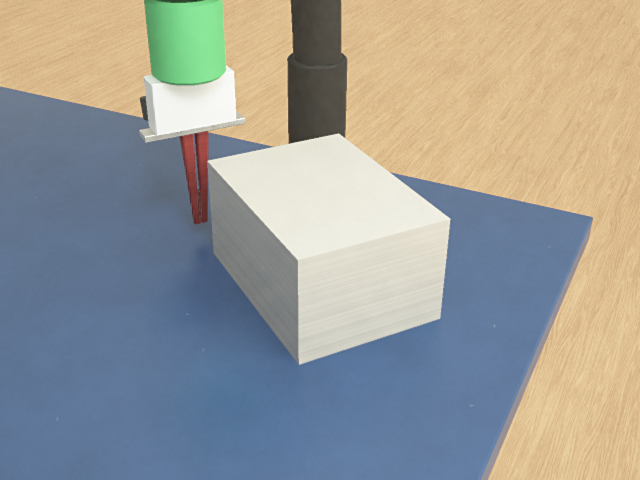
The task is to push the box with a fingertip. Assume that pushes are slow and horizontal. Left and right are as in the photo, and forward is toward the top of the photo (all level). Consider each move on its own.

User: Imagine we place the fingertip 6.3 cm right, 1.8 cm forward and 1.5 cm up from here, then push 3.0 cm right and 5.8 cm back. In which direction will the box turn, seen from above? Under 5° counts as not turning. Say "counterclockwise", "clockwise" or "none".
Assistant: none

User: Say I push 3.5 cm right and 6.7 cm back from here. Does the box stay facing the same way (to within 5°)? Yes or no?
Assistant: No

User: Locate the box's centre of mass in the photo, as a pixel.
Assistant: (320, 237)

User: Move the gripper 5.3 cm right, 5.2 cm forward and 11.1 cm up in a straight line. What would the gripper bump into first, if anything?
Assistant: Nothing

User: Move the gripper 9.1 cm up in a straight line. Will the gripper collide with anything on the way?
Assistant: No.
